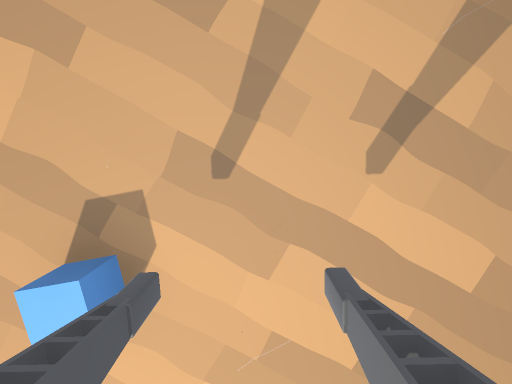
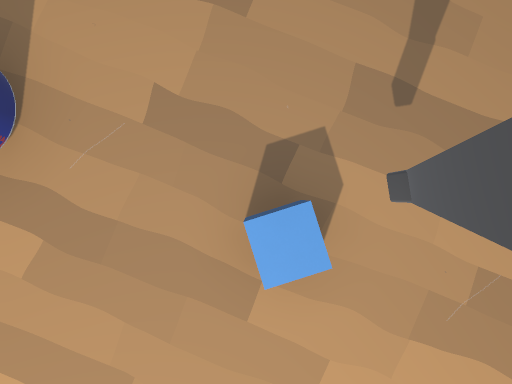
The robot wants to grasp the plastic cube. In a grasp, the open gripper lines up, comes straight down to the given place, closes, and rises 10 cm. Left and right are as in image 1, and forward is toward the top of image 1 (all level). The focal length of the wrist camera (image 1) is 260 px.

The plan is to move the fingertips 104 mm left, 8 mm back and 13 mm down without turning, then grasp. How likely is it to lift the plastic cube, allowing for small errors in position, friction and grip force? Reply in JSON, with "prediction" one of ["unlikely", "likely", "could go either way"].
{"prediction": "likely"}

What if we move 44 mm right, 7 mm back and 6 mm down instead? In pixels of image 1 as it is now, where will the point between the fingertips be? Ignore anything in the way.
(332, 292)

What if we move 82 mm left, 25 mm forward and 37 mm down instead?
(109, 213)

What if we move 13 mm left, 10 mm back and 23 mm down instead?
(221, 279)
